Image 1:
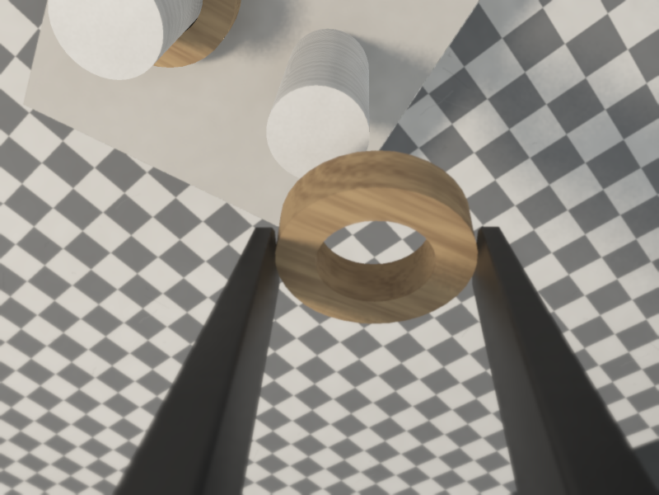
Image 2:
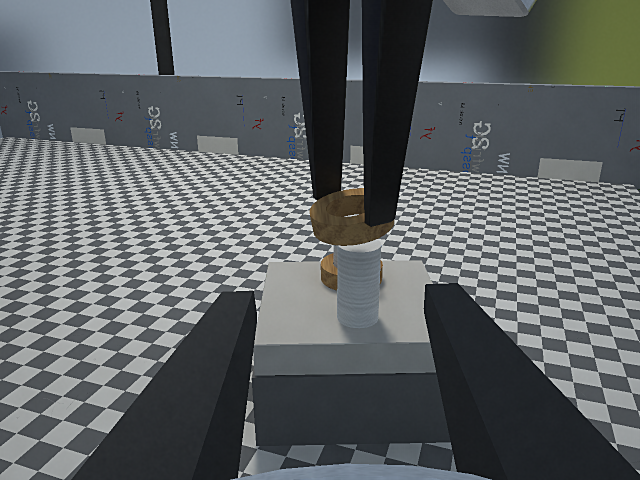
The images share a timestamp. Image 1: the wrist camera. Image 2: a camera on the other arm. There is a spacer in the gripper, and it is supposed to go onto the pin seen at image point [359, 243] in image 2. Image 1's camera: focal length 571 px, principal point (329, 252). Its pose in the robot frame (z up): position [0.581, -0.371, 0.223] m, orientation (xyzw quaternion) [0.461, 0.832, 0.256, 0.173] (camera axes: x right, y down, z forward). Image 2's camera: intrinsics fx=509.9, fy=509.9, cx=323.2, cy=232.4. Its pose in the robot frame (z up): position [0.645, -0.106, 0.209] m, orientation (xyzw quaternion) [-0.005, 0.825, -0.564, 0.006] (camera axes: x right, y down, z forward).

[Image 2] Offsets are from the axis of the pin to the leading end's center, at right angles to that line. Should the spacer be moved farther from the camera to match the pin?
Yes
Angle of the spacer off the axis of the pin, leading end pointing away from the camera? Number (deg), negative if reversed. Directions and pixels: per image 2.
7
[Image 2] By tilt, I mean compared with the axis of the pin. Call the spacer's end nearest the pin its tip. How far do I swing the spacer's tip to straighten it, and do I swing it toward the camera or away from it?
7°, toward the camera
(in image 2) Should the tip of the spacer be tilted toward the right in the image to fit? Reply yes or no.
no
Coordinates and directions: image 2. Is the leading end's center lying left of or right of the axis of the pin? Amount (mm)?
Left, 3.0 mm
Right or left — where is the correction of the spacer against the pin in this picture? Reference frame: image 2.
Right
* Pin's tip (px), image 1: (317, 136)
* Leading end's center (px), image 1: (374, 226)
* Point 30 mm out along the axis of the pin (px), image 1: (306, 207)
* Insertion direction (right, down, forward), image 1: [0.05, -0.59, 0.81]
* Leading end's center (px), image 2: (353, 225)
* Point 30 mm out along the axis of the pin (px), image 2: (360, 188)
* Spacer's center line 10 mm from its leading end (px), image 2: (350, 206)
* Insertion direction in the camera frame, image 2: [0.00, 0.93, 0.36]
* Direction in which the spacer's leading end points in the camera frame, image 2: [0.16, 0.88, 0.46]
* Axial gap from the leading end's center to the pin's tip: 16.5 mm
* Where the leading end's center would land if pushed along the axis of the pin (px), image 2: (353, 257)
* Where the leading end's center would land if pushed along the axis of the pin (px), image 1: (373, 186)
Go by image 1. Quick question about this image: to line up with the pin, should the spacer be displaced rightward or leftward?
It should be displaced leftward.
